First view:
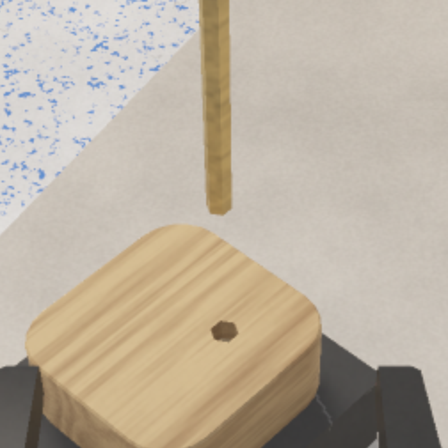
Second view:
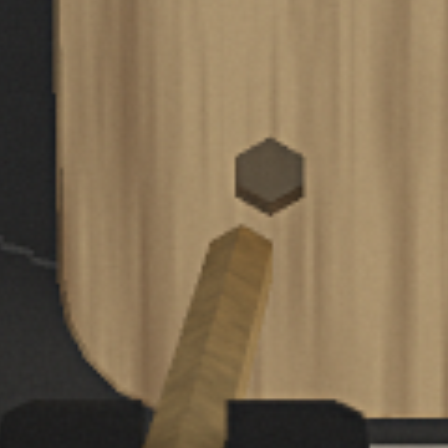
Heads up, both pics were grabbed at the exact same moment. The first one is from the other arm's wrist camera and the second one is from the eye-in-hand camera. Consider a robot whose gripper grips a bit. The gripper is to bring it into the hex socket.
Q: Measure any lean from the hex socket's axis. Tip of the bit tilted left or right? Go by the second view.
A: Right

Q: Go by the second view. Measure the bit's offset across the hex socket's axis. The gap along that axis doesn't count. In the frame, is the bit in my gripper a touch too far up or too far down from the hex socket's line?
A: up

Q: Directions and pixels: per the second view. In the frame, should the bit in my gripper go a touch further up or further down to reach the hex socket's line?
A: down

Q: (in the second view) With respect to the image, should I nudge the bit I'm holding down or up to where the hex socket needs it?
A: down

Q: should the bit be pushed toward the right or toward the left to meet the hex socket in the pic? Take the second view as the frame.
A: toward the right

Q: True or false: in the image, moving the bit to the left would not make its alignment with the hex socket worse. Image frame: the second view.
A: False

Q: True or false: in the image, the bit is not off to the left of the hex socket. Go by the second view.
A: False
